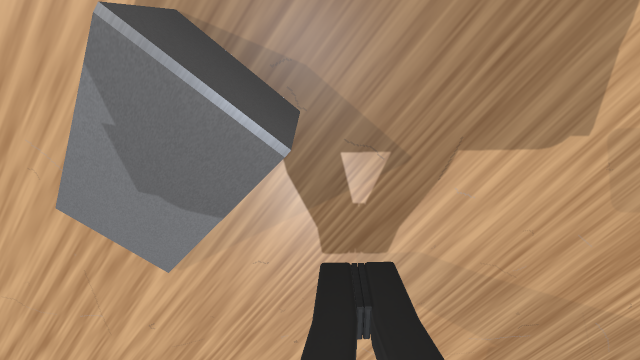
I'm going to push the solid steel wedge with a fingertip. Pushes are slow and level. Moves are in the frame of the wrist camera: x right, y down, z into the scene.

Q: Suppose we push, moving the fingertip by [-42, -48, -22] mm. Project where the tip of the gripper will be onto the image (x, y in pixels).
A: [195, 105]

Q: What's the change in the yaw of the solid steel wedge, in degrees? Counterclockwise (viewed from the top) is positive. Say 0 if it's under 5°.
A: 33

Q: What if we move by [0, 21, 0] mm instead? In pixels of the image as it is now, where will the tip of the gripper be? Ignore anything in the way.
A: [356, 345]

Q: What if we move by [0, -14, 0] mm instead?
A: [356, 231]
